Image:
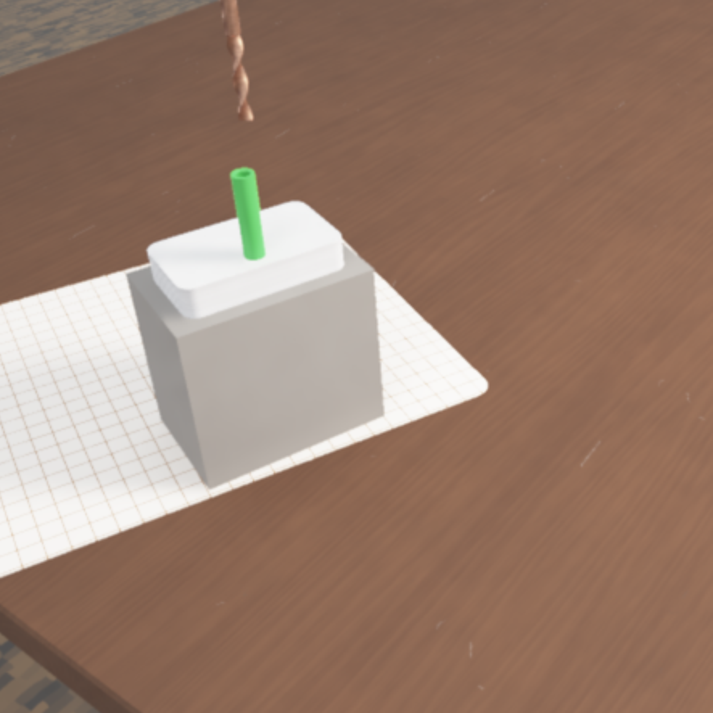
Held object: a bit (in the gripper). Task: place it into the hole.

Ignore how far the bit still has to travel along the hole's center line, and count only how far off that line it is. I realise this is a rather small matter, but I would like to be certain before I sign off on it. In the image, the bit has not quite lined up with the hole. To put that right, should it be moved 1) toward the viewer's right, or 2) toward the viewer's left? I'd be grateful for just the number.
2

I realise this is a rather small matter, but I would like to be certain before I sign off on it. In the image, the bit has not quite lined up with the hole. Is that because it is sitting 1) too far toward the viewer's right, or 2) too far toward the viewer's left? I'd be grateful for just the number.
1

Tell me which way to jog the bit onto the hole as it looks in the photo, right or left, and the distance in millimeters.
Left, 5.1 millimeters

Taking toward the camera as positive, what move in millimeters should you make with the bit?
-8.8 mm

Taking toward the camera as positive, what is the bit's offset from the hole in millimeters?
8.8 mm
